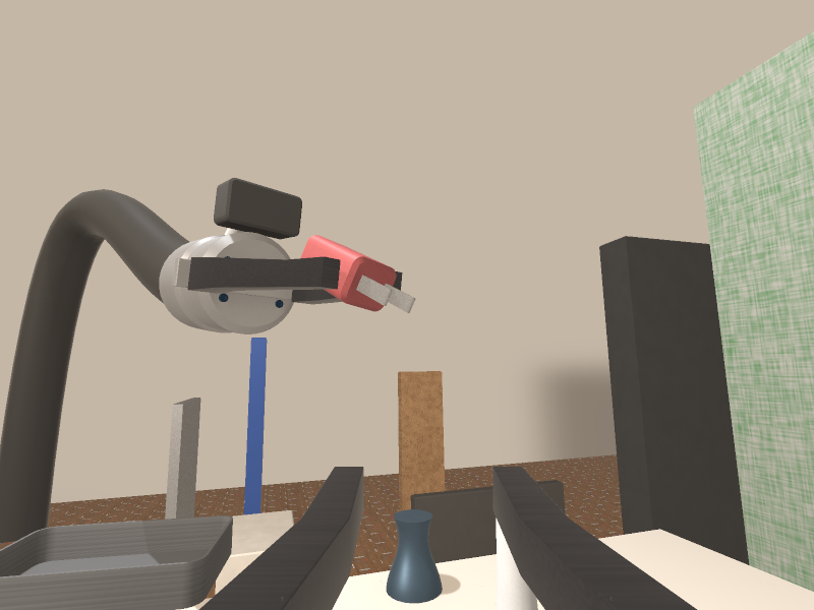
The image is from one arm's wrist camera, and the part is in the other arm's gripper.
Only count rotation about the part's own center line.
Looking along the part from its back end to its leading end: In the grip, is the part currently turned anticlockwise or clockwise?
Anticlockwise
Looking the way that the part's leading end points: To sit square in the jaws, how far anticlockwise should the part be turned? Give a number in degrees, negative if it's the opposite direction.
-8
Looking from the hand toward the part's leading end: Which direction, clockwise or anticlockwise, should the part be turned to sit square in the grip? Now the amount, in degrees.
Clockwise, 8 deg
